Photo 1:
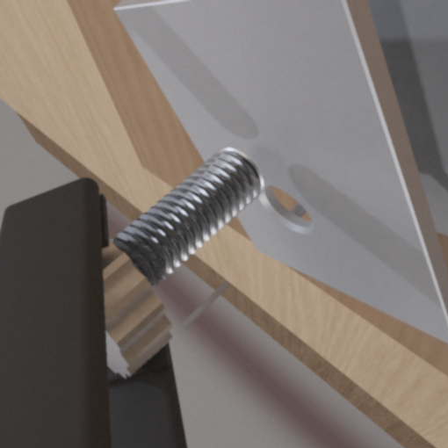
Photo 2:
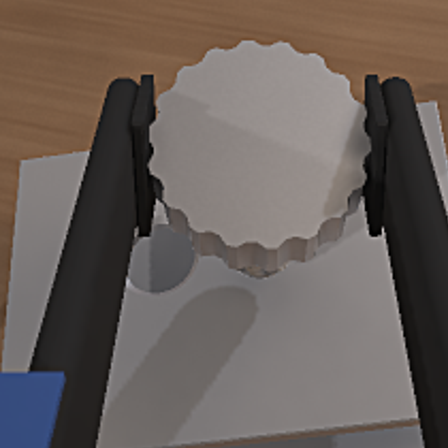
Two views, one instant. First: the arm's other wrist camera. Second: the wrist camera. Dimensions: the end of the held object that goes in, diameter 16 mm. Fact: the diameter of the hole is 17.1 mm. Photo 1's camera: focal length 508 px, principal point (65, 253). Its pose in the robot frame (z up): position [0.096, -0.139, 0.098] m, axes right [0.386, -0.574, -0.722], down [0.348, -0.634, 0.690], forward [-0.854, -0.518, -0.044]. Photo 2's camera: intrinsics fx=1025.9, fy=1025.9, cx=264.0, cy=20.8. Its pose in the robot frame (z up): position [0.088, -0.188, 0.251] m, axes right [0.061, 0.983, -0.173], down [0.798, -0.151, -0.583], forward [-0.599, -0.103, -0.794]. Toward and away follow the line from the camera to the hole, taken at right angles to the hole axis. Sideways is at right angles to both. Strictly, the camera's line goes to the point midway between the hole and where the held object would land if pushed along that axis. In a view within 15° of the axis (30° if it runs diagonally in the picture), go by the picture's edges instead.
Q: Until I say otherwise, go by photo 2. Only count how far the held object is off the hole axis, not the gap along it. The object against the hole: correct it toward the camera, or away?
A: away
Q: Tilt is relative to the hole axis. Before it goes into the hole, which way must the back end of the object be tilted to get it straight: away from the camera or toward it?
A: The back end must be tilted 10.5° away from the camera.
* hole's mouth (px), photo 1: (284, 209)
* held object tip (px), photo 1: (241, 171)
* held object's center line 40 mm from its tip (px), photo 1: (130, 265)
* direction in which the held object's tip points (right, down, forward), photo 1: [0.76, -0.61, 0.24]
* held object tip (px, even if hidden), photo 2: (259, 244)
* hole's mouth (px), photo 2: (157, 255)
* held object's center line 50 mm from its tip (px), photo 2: (259, 157)
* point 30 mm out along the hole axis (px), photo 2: (120, 197)
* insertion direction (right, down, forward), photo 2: [0.17, 0.58, 0.79]
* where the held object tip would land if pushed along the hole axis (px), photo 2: (266, 259)
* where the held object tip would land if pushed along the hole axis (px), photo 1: (264, 149)
